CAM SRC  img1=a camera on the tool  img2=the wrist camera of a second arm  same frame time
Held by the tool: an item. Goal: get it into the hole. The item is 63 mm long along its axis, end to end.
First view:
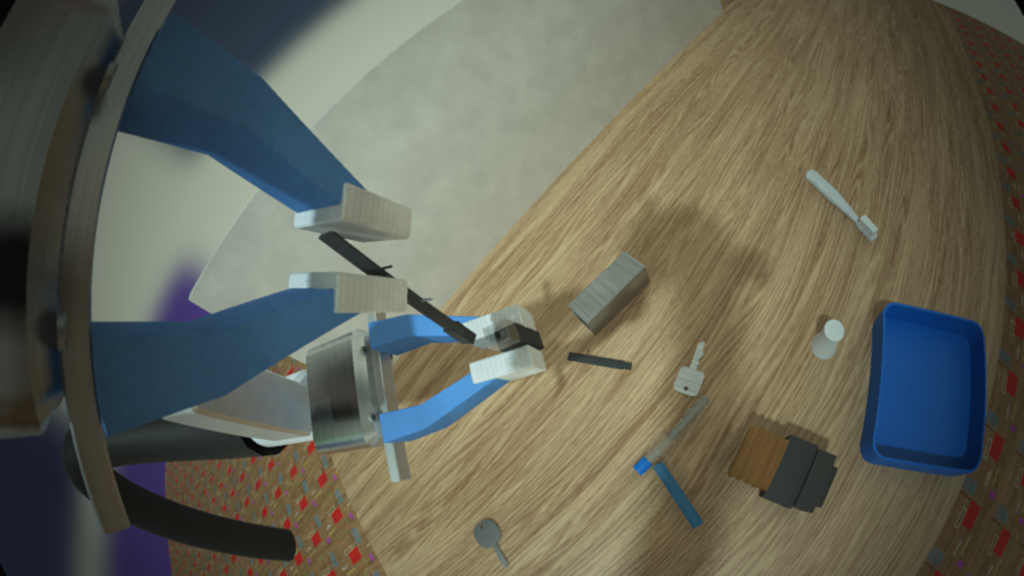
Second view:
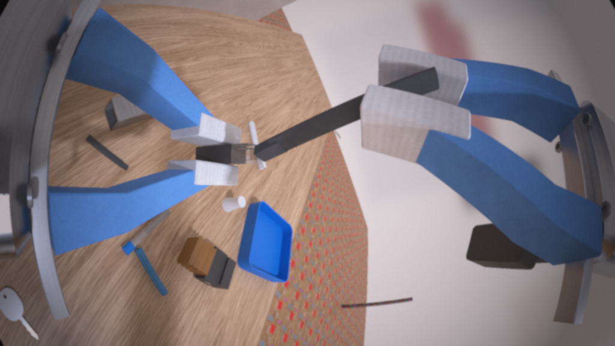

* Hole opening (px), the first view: (495, 333)
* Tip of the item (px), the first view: (469, 339)
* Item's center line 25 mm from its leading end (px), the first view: (420, 304)
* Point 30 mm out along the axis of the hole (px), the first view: (447, 318)
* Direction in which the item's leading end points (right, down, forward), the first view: [0.55, 0.51, 0.66]
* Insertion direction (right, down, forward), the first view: [0.44, 0.24, 0.87]
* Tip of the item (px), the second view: (259, 154)
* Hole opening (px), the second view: (254, 154)
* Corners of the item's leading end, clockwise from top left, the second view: (254, 146), (264, 153), (264, 162), (253, 155)
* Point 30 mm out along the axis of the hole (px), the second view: (325, 153)
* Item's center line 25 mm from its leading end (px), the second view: (320, 125)
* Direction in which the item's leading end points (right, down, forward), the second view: [-0.85, 0.31, 0.42]
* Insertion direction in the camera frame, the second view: [-0.92, -0.04, 0.40]
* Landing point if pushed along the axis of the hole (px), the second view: (243, 154)
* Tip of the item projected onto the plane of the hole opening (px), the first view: (480, 342)

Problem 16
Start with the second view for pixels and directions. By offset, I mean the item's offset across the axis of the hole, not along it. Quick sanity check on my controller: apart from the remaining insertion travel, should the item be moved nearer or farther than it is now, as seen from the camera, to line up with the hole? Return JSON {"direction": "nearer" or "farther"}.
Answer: {"direction": "farther"}

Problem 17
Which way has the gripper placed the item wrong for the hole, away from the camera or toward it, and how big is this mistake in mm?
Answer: Toward the camera, 7.1 mm.

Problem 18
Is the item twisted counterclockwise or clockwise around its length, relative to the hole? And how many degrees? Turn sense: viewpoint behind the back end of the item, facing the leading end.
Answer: 27 deg clockwise

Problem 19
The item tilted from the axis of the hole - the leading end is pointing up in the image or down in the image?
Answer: Down

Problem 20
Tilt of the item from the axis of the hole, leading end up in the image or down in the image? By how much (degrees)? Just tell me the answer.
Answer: 20 deg down

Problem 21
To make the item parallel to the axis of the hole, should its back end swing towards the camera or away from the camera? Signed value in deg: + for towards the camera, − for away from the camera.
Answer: -1

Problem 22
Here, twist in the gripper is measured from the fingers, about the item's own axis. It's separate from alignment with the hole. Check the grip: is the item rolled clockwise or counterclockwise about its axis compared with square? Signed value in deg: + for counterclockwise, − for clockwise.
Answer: 5
